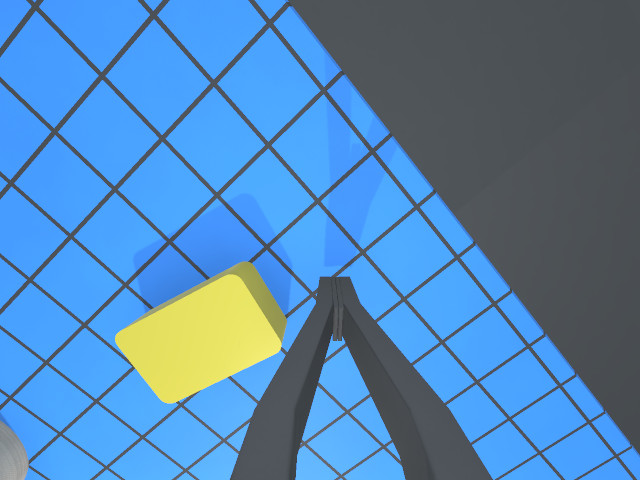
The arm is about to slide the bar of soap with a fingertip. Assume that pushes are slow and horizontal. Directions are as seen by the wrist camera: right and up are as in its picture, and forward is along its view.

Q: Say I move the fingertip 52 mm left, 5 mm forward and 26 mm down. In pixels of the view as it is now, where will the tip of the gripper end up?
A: [249, 330]

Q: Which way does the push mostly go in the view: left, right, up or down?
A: left

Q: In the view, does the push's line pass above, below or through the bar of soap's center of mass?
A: Below it

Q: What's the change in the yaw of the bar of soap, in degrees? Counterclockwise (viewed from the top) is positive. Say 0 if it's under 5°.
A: -15
